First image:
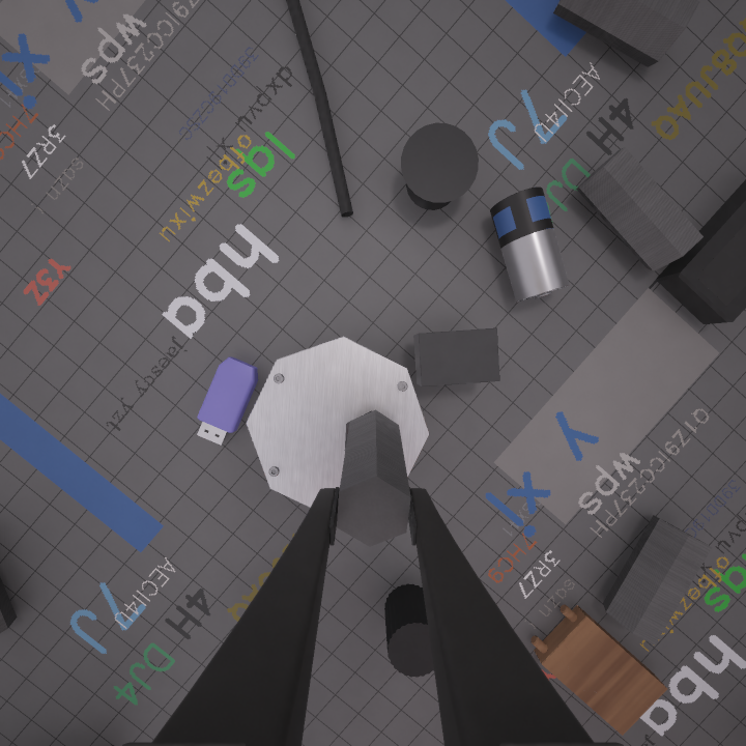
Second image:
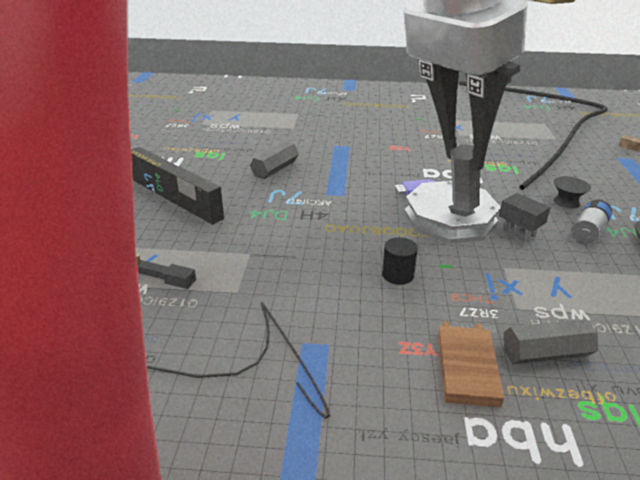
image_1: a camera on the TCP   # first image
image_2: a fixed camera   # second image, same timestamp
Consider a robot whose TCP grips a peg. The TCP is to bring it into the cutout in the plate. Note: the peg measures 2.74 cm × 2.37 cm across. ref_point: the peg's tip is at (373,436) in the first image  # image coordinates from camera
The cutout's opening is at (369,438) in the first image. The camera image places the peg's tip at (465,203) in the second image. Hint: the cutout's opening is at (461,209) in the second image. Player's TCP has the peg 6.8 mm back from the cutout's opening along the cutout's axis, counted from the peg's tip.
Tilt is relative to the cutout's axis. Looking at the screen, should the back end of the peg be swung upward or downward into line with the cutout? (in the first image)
upward
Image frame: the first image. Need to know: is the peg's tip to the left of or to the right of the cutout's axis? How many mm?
1.7 mm right
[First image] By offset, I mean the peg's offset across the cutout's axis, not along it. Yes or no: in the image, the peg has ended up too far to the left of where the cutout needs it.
No
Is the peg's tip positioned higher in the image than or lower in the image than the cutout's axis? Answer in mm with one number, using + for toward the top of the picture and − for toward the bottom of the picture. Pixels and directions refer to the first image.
2.7
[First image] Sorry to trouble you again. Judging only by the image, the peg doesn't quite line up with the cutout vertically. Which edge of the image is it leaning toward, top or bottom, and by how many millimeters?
Top, 2.7 mm
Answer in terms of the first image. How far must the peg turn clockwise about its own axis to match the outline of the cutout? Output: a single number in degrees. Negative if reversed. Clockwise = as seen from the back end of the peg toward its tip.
-1
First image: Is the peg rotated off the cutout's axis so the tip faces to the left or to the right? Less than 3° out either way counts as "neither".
neither
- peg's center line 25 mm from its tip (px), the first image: (373,461)
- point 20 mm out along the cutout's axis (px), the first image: (369,448)
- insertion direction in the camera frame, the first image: [-0.01, -0.05, 1.00]
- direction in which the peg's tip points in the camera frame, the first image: [0.00, -0.27, 0.96]
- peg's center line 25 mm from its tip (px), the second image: (465,182)
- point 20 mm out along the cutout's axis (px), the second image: (464,191)
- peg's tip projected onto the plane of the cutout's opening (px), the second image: (464,209)
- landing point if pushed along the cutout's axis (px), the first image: (373,433)
